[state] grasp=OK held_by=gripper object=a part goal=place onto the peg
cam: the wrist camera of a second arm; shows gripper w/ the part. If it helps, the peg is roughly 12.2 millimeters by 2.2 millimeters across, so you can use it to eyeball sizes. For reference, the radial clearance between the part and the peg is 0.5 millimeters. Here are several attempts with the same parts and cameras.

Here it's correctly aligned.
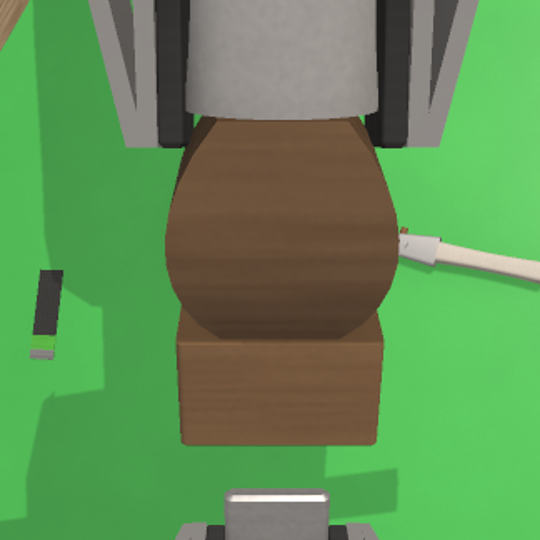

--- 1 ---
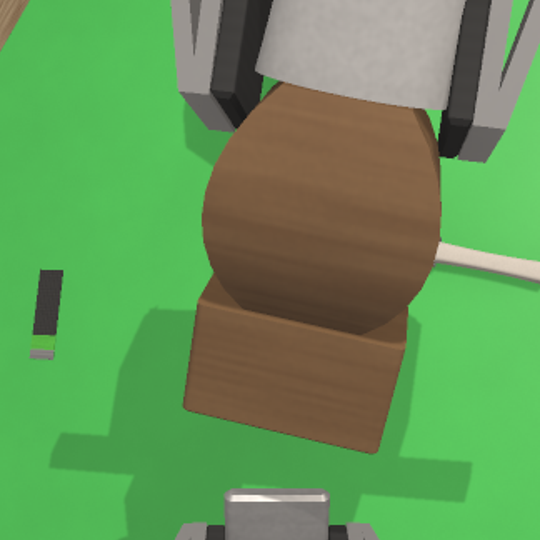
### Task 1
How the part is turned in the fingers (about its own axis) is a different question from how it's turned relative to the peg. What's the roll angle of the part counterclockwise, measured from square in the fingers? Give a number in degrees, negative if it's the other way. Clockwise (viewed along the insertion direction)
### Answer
0
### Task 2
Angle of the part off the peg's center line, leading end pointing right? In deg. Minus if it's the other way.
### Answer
-9
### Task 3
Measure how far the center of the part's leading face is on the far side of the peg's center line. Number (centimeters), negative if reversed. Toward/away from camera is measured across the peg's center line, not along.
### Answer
-0.13
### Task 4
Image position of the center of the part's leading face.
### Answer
(285, 407)
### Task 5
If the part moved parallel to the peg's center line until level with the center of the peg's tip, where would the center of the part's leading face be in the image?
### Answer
(284, 499)
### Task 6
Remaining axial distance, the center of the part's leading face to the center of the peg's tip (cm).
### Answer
1.26 cm

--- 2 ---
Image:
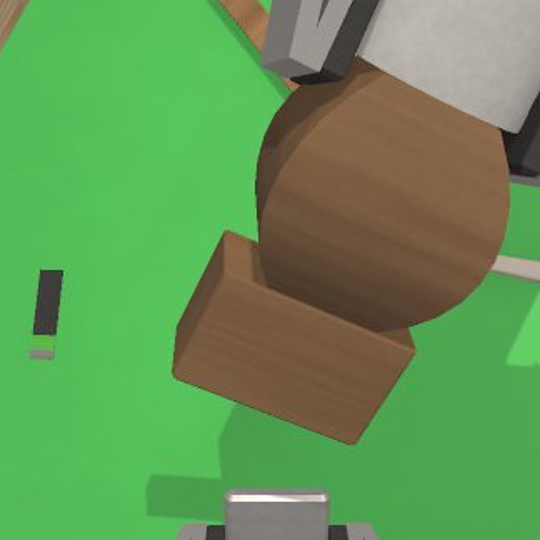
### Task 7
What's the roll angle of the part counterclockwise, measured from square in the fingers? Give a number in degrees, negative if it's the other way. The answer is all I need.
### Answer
0
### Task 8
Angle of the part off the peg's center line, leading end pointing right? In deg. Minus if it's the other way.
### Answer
-26
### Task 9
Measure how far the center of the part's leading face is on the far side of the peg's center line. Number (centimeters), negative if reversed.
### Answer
-0.20
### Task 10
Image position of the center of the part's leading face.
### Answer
(263, 385)
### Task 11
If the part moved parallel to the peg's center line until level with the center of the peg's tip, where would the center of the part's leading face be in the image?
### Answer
(263, 503)
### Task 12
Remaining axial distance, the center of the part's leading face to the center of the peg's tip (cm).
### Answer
1.58 cm

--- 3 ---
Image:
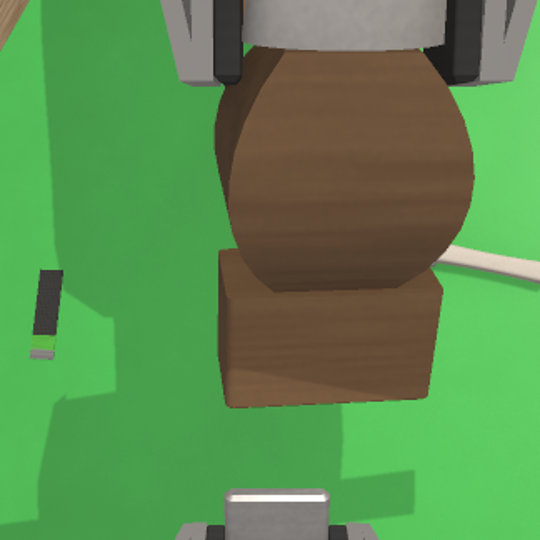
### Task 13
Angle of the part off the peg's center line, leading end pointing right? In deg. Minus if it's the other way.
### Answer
-2
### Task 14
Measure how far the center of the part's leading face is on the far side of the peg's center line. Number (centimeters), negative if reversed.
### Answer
-0.15
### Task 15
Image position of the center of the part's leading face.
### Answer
(319, 376)
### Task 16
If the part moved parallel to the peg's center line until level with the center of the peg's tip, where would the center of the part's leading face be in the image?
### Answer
(314, 501)
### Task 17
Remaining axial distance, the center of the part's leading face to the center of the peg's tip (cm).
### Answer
1.68 cm

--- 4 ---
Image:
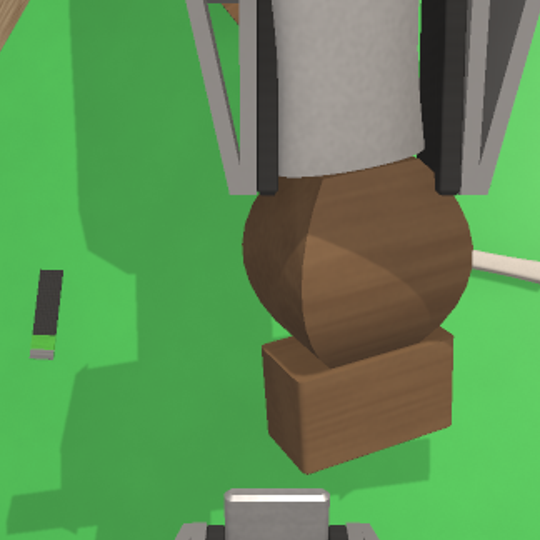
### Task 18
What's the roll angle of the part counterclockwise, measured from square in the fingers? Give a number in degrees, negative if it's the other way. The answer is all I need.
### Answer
25
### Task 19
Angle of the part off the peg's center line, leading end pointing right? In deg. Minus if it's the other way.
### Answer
4
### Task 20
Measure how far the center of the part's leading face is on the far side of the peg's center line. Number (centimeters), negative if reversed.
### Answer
1.04
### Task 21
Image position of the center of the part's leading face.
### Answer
(359, 430)
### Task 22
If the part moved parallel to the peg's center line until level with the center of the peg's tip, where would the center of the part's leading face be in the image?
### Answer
(358, 440)
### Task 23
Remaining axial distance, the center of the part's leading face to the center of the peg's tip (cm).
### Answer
0.16 cm

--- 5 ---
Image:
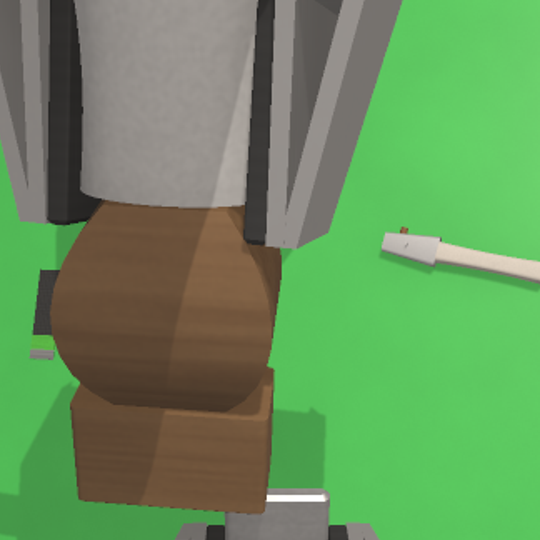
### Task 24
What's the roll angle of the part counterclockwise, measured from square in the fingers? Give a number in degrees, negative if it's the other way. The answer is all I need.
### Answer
11
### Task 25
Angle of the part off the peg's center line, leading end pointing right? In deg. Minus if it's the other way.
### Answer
-2
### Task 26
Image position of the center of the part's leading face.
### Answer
(177, 479)
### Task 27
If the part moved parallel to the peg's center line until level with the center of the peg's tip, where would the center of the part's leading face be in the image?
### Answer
(178, 493)
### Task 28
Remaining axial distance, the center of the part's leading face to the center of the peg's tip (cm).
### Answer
0.21 cm

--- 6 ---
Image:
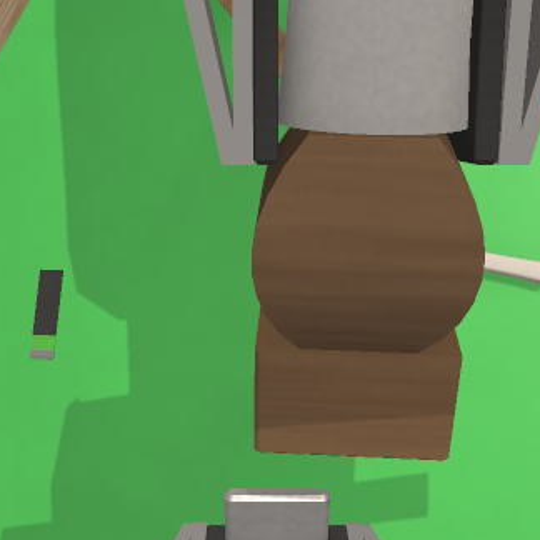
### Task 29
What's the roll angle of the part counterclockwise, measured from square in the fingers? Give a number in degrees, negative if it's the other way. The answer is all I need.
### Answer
-3
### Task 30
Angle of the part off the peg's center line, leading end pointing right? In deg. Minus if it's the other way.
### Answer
-1
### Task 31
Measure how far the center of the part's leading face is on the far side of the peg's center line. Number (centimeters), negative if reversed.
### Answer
0.06
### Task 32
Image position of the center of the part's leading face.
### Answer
(349, 428)
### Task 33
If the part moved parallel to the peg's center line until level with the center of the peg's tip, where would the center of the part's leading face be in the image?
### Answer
(345, 491)
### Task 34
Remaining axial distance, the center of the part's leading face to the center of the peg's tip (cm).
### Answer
0.88 cm

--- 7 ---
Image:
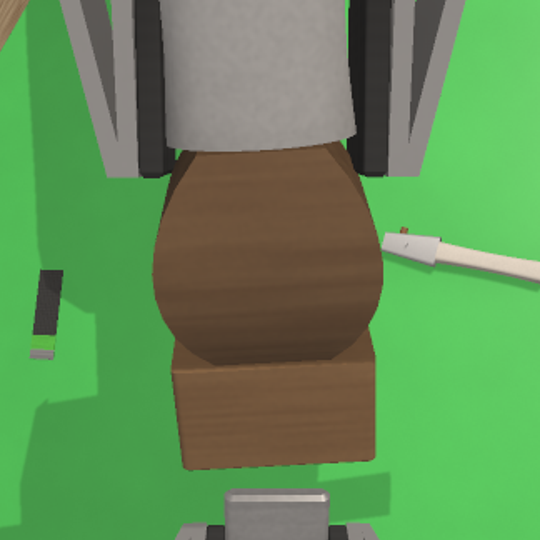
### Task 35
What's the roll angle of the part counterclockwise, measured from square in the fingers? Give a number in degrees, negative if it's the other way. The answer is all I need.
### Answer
0
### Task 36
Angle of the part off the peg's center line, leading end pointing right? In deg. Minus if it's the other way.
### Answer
3
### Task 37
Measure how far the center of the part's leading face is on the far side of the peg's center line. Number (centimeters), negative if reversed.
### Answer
0.00
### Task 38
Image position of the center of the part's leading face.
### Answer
(277, 437)
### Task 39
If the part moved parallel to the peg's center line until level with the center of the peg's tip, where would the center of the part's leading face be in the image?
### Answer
(277, 491)
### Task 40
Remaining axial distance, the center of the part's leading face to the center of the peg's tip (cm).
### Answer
0.76 cm
